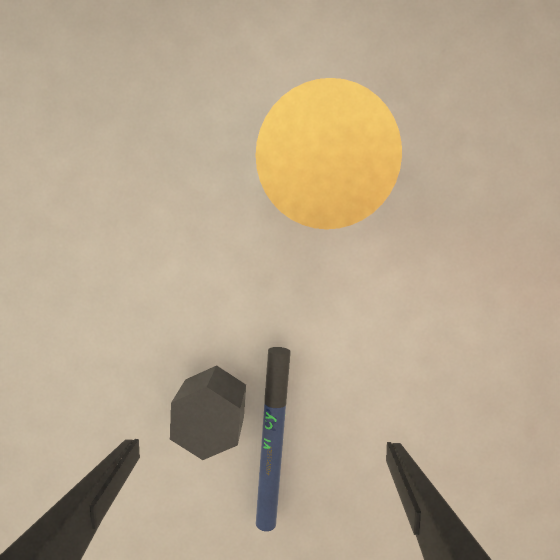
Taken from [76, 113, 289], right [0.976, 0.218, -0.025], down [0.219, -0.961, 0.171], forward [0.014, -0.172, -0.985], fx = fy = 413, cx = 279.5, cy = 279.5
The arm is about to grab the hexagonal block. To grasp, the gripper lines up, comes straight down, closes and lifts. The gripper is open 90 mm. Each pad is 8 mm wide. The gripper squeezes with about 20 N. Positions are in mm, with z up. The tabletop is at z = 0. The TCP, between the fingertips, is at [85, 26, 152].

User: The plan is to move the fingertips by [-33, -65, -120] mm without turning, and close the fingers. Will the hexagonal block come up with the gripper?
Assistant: Yes.

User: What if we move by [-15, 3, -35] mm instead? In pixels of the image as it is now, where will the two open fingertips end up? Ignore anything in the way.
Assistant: [136, 390] and [337, 392]

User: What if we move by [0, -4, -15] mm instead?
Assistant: [151, 434] and [375, 436]

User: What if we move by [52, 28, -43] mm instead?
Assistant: [292, 363] and [490, 365]

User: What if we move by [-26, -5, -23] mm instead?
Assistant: [97, 414] and [309, 417]
